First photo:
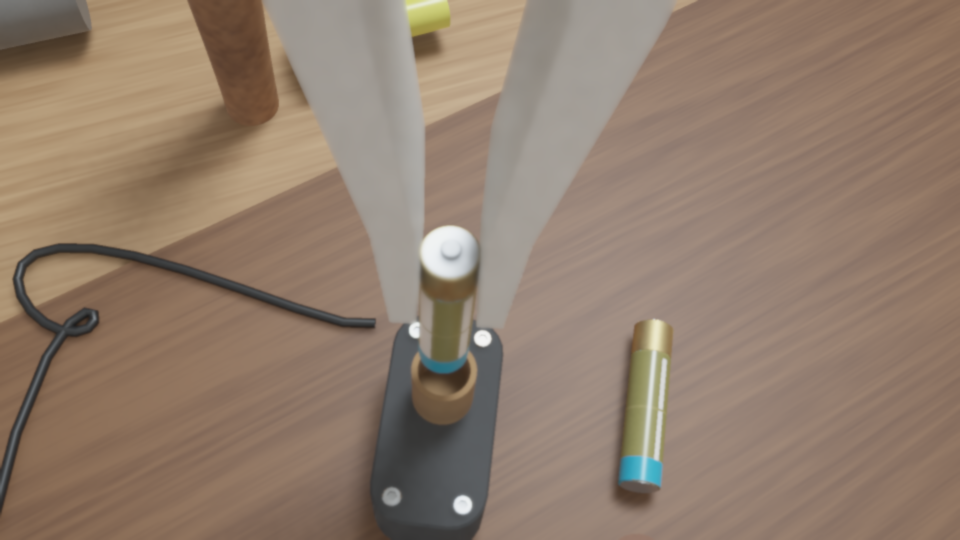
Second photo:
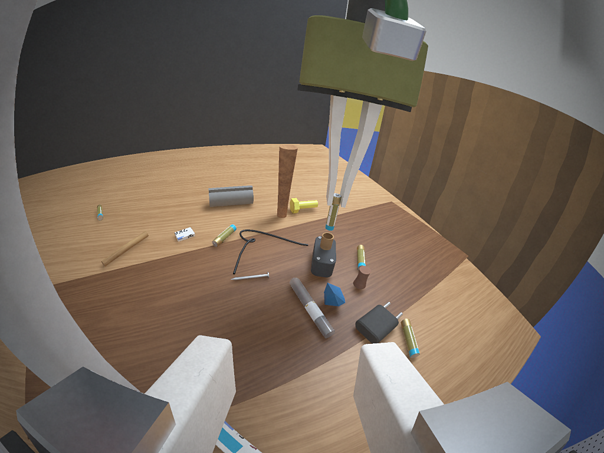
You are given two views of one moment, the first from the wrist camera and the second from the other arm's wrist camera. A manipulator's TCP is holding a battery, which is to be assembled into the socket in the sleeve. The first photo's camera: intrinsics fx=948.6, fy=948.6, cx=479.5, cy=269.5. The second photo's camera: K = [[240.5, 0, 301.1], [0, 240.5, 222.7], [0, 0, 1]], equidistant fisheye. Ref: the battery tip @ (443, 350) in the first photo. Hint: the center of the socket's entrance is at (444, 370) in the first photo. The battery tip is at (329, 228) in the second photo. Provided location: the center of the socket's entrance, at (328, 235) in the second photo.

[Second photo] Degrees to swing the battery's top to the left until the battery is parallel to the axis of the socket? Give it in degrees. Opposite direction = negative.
0

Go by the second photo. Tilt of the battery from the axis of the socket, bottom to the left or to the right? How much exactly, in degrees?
0 degrees
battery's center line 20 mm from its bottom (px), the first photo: (446, 310)
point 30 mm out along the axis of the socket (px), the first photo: (447, 314)
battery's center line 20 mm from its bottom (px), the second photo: (332, 213)
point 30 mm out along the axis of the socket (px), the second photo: (332, 214)
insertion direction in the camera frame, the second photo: [-0.12, 0.83, 0.55]
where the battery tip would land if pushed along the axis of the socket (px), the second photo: (327, 235)
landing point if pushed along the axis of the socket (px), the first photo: (442, 369)

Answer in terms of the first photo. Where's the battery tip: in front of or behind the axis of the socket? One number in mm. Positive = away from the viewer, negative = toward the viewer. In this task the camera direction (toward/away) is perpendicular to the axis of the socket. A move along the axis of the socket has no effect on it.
0

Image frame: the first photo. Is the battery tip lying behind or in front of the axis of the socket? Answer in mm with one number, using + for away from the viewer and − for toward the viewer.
0
